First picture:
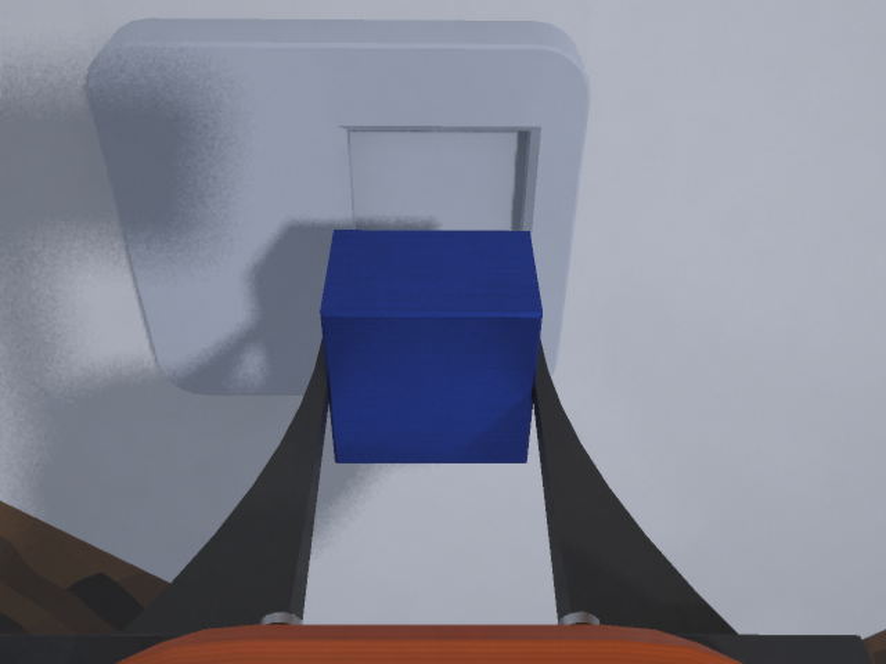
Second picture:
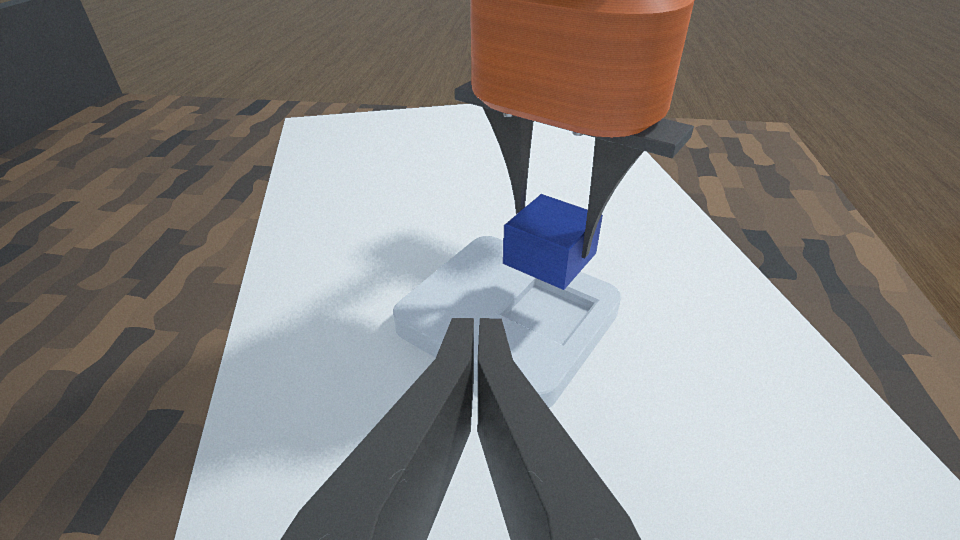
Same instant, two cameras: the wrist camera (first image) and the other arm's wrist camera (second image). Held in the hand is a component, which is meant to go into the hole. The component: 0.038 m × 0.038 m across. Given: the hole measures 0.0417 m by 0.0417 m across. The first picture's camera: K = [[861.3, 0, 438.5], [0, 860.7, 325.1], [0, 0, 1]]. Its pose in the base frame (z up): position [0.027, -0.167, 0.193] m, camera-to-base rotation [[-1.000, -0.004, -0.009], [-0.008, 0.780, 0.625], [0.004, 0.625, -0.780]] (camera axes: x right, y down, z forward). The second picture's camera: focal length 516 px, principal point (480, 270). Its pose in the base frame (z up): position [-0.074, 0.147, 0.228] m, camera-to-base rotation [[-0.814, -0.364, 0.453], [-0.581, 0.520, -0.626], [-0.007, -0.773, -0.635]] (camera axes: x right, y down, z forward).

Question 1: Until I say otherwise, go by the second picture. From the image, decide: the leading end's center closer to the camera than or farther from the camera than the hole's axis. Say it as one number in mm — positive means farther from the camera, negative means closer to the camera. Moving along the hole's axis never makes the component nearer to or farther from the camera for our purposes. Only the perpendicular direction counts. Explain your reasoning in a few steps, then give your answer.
The second picture: leading end at (549, 259), hole at (548, 306)
The first picture: leading end at (431, 306), hole at (438, 214)
Let g be the gap along the axis, d the offset away from the second picture's camera, and s the offset to the right in the second picture
s ≈ -1.7 mm
In the second picture it looks 25.9 mm out along the axis: 0.73 g + 0.68 d = 25.9
In the first picture it looks 19.0 mm out along the axis: 0.52 g - 0.77 d - 0.36 s = 19.0
Solving: g = 35.4 mm, d = 0.0 mm
So: 0.0
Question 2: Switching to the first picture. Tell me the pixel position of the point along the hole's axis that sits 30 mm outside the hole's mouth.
(438, 288)
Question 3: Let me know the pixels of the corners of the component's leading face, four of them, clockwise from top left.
(337, 230), (526, 231), (514, 372), (348, 371)
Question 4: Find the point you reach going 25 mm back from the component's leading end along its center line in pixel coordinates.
(431, 387)
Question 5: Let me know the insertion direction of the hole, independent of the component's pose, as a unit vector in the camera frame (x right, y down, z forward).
[0.00, -0.63, 0.78]
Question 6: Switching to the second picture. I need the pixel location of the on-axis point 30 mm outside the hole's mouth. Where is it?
(552, 267)
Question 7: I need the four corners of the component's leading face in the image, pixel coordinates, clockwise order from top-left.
(504, 264), (538, 232), (594, 254), (563, 290)
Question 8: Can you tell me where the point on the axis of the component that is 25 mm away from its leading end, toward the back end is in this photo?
(553, 222)
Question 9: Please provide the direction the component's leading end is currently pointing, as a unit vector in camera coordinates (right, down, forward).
[0.01, 0.77, 0.63]
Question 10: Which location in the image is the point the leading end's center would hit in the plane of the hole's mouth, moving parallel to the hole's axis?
(545, 305)
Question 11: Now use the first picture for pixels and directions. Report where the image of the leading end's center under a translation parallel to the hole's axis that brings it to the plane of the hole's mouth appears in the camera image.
(431, 216)
